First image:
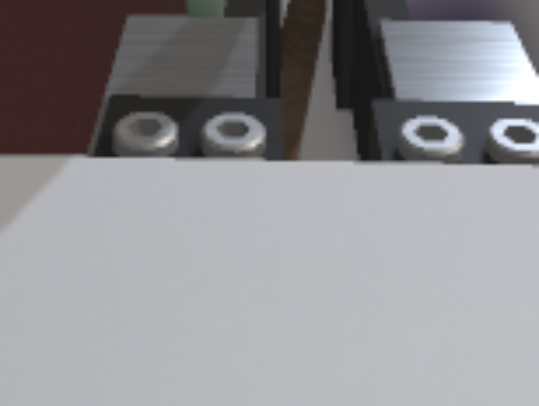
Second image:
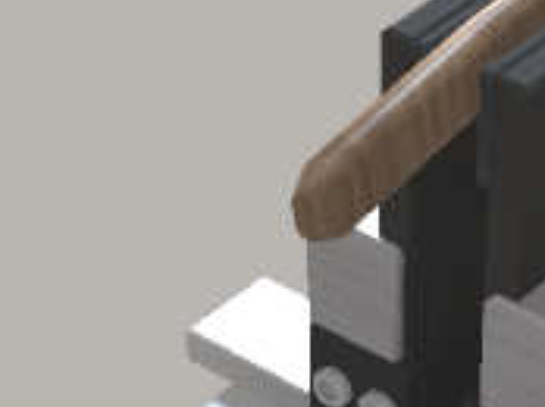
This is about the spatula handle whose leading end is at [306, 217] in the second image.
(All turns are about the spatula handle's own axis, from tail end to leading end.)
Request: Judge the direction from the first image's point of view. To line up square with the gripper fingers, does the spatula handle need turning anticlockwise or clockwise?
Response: Anticlockwise

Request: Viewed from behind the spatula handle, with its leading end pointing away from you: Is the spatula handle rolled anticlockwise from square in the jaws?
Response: No

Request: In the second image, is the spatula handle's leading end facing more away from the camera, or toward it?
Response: Toward

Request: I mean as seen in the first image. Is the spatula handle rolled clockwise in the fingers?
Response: Yes
